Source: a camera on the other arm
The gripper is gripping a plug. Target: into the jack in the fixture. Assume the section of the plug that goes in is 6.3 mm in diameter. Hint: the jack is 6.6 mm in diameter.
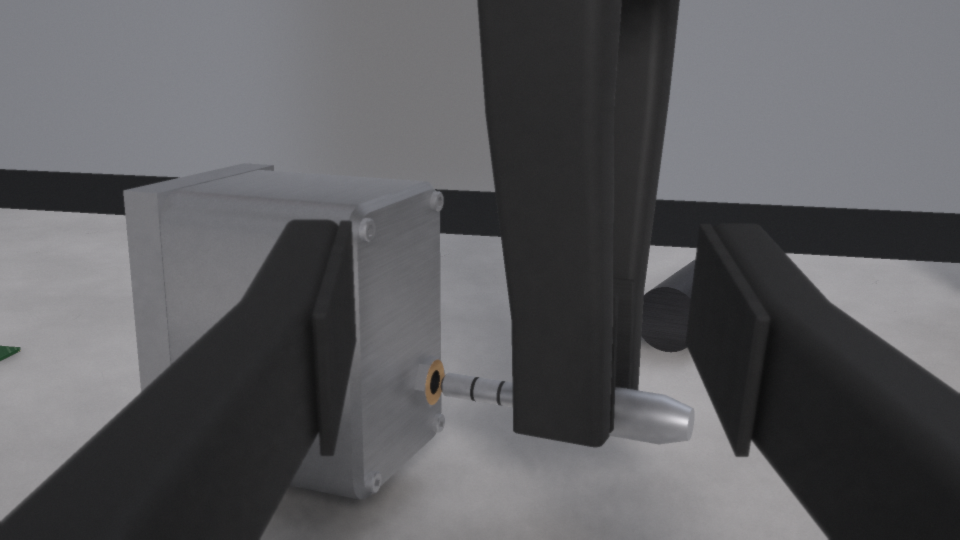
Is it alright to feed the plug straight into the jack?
Not yet. Tilt the plug's tail end 3° farther from the camera, pivoting on its tip. Then slide it straight in.

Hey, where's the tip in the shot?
x=444, y=383

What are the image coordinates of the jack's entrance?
x=434, y=382

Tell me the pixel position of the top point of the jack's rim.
x=436, y=369

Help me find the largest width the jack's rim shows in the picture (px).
25

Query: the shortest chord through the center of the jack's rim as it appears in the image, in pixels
9

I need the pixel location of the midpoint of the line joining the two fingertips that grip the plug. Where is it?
x=577, y=414

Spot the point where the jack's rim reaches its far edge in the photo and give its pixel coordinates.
x=439, y=382

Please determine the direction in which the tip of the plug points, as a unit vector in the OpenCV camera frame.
[-0.91, -0.10, 0.40]

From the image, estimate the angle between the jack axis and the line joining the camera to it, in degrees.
67

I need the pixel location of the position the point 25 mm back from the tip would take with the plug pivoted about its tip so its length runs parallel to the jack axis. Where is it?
x=533, y=397

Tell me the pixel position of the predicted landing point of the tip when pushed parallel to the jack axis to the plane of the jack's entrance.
x=434, y=382
